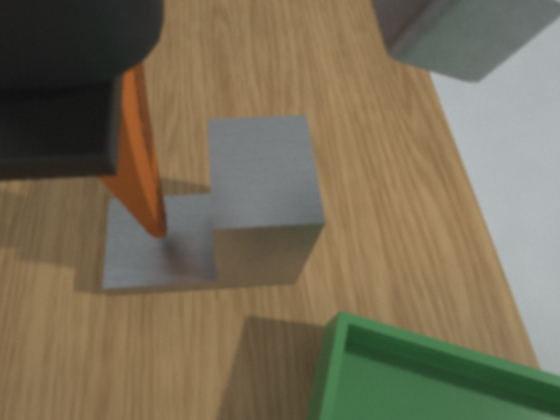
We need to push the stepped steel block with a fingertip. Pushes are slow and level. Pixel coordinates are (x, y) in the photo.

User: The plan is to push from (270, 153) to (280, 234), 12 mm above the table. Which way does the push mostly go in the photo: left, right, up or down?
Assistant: down

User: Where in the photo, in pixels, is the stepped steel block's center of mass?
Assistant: (236, 219)

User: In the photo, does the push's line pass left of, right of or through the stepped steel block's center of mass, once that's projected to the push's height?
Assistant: Right of it

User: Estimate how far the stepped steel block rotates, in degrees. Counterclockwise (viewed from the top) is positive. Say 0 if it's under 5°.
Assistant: -38
